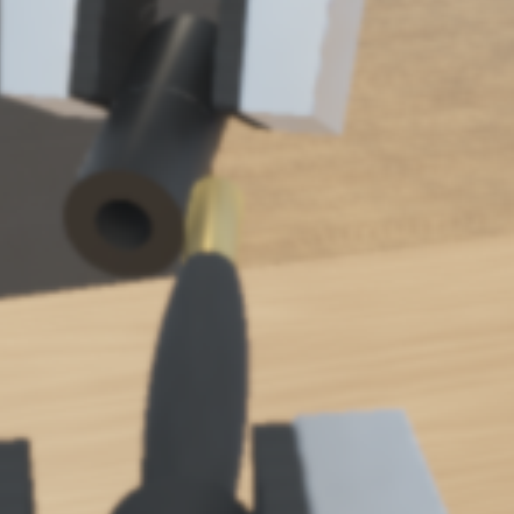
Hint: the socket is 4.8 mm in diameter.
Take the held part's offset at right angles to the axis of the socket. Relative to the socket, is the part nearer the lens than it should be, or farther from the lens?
Nearer
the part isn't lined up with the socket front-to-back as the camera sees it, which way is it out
forward, toward the camera
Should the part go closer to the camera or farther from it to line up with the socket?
Farther
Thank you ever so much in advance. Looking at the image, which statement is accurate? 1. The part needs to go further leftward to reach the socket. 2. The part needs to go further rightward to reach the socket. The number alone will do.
1
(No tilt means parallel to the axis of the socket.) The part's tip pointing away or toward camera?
away
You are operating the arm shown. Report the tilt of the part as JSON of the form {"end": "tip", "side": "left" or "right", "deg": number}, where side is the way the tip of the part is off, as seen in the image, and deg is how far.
{"end": "tip", "side": "left", "deg": 6}
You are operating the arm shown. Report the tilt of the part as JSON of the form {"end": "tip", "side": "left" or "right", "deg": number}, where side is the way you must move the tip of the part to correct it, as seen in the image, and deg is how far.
{"end": "tip", "side": "right", "deg": 6}
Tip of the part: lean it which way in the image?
Right
